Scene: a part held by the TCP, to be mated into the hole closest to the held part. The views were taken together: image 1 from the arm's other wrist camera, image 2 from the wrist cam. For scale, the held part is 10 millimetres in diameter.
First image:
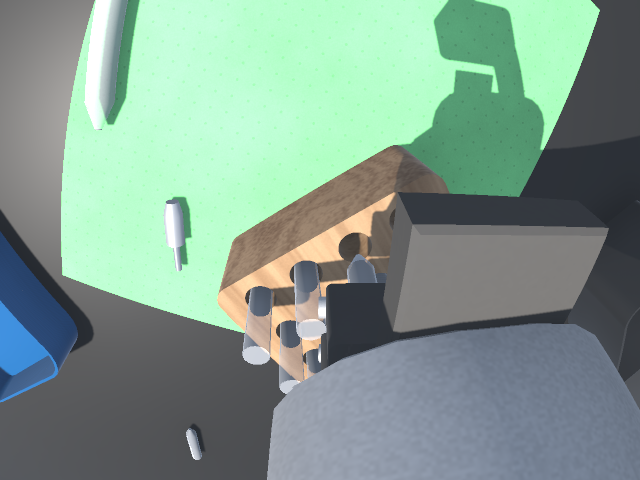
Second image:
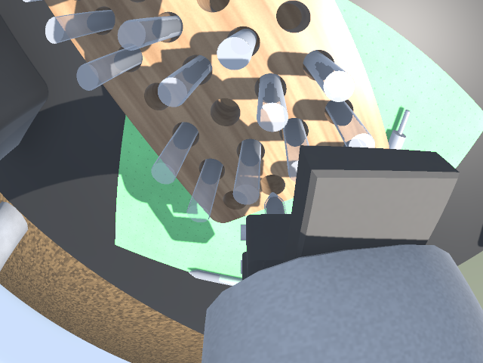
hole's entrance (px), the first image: [355, 247]
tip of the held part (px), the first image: [358, 256]
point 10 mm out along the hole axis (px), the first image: [359, 260]
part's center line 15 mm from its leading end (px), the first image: [362, 281]
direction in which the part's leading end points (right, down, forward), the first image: [0.00, -0.54, 0.84]
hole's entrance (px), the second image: [272, 185]
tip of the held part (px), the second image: [272, 194]
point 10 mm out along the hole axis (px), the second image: [272, 197]
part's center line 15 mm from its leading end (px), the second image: [275, 213]
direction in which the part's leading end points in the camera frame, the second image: [0.00, -0.54, 0.84]
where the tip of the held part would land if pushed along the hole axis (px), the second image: [272, 185]
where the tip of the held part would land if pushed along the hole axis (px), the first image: [355, 247]

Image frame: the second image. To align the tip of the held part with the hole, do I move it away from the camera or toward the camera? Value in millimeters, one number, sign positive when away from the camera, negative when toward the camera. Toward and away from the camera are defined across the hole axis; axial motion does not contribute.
0

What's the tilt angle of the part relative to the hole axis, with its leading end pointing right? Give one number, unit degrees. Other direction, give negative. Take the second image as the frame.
-5
